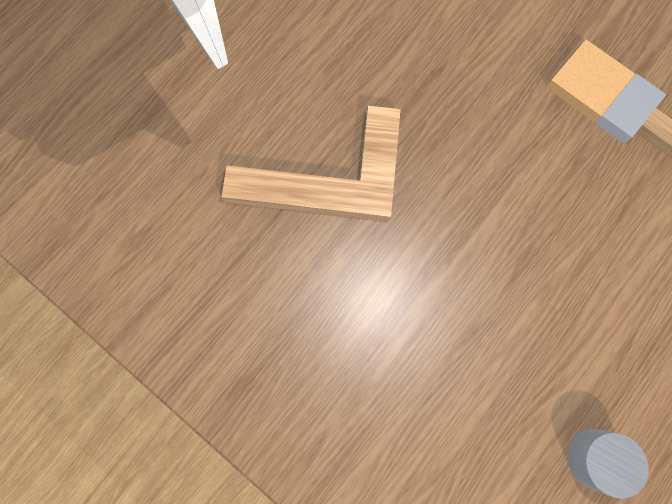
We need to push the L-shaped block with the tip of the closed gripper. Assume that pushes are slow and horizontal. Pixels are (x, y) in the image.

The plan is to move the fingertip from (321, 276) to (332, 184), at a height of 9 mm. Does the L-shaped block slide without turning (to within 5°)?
Yes.
